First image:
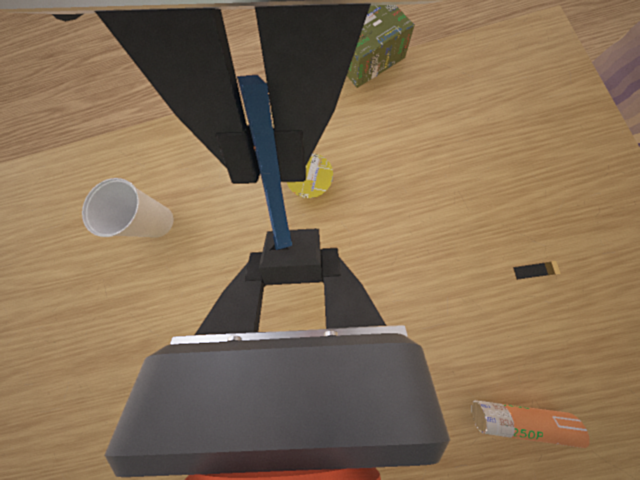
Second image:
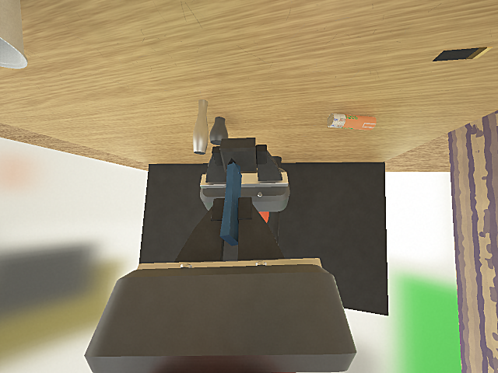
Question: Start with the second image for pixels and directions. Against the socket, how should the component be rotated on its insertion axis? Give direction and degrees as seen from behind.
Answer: Clockwise 19°
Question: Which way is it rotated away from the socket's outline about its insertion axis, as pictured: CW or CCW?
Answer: CCW
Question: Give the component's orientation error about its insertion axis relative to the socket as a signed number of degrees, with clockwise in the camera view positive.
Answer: -19°
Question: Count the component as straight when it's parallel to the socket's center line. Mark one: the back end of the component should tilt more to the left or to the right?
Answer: left
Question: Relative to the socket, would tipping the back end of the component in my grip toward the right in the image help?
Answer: No
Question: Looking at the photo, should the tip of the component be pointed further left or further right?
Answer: It should be pointed further right.
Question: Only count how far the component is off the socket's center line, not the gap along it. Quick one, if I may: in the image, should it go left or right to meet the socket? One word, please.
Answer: left
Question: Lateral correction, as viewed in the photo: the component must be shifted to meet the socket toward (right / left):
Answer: Left
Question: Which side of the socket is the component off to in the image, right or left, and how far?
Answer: Right, 3 mm
